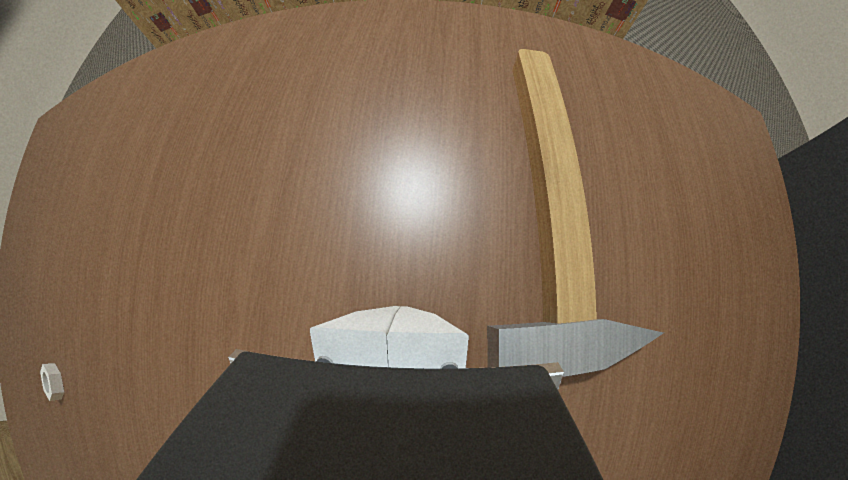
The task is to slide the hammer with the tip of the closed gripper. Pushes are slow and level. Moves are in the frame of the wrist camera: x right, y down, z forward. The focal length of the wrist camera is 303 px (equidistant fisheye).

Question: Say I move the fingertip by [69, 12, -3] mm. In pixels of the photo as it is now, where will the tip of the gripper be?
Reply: [552, 340]

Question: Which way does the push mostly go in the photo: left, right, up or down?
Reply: right

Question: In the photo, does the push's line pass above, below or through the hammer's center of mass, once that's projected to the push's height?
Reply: Below it

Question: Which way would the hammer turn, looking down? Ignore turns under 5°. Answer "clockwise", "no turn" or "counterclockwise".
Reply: counterclockwise

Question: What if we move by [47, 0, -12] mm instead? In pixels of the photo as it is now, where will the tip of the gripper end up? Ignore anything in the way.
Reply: [515, 325]

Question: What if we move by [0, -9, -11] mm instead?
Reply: [398, 304]

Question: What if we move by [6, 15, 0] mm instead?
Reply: [413, 351]
